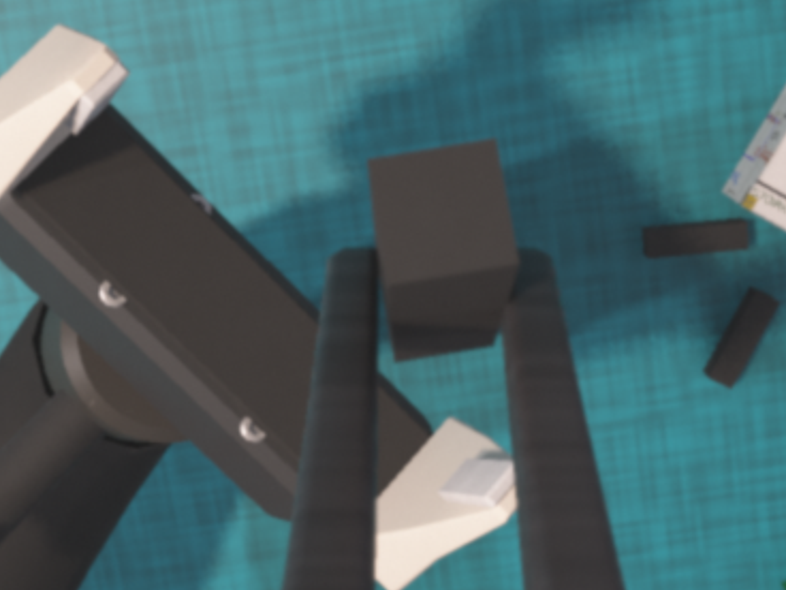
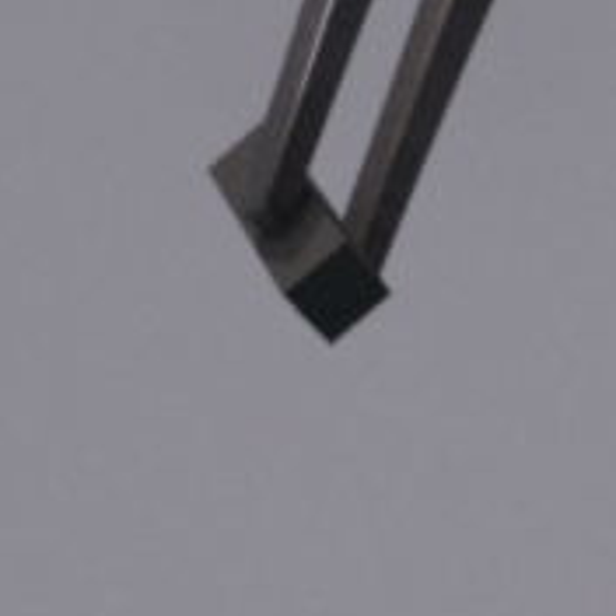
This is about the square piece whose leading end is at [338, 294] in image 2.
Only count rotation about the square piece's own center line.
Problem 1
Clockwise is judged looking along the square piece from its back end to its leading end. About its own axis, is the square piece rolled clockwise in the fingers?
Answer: No
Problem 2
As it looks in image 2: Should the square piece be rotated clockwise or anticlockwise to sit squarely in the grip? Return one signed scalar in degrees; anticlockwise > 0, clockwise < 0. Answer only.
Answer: 9.5
